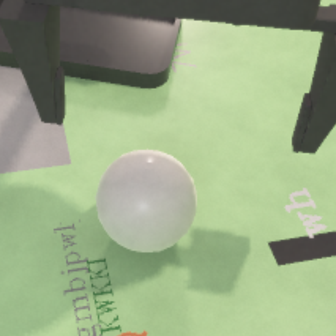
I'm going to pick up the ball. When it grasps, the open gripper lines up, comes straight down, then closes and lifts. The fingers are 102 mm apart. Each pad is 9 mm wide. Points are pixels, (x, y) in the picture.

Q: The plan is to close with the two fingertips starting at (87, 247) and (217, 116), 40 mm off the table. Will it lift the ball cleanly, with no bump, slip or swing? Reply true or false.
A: false
